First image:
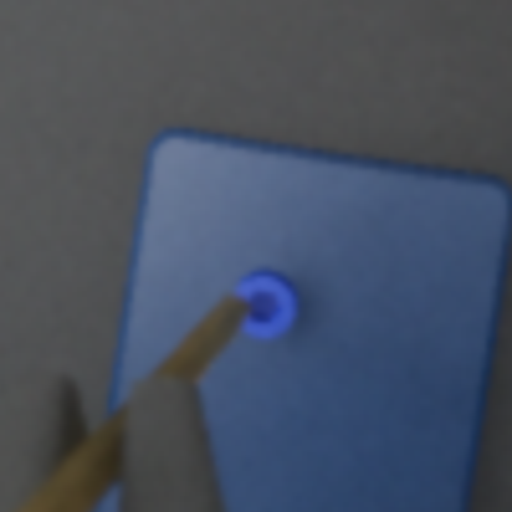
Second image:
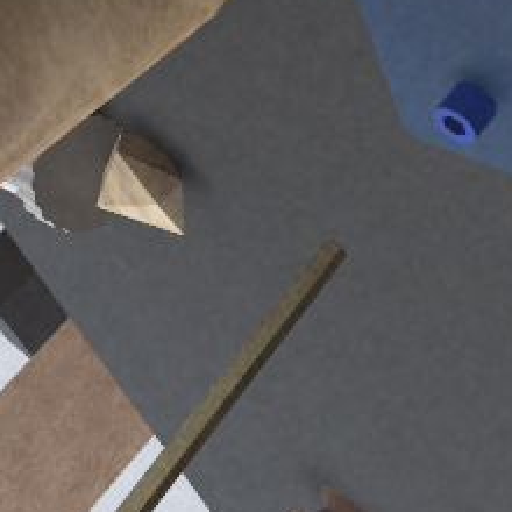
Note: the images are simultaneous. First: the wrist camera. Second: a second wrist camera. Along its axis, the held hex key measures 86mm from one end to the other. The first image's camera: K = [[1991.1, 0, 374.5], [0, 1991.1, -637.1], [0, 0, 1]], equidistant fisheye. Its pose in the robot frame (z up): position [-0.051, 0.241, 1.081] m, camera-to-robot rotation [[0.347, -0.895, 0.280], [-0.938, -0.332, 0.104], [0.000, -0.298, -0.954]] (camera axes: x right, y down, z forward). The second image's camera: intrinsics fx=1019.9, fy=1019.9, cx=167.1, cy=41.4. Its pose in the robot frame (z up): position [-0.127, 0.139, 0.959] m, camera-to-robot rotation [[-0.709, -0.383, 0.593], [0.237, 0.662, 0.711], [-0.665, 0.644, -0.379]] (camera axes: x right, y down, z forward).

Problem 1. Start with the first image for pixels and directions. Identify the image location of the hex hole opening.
[263, 307]
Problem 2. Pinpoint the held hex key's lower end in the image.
[234, 309]
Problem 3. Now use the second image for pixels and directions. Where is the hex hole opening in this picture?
[454, 126]
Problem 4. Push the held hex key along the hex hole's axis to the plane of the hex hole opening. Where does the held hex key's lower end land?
[436, 128]
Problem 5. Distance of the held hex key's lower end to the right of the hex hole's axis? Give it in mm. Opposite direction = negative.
-1
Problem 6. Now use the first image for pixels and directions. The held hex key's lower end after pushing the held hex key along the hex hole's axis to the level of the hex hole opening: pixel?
[249, 273]
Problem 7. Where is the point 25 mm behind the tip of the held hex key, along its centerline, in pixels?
[186, 365]
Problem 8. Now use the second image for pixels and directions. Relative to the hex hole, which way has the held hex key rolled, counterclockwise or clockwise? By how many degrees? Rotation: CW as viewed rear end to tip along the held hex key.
Can't tell exactly from this view: probably between 9.0° clockwise and 28.0° counterclockwise. A closer look or another angle would help.
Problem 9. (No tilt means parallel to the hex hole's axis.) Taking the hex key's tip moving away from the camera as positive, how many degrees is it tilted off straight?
-3.0°
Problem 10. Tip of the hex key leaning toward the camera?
Yes
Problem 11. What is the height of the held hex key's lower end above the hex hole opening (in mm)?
20
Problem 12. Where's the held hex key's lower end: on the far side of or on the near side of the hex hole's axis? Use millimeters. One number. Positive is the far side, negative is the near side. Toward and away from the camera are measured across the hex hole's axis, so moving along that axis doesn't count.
3
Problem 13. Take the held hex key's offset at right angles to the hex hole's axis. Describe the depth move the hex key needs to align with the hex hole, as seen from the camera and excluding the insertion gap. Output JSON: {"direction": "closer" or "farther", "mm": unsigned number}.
{"direction": "closer", "mm": 3}
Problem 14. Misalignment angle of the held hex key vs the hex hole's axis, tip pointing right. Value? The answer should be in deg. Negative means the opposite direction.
-2.1
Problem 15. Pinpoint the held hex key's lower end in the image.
[336, 247]
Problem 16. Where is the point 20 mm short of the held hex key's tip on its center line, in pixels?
[227, 389]
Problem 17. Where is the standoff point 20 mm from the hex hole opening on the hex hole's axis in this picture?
[352, 248]
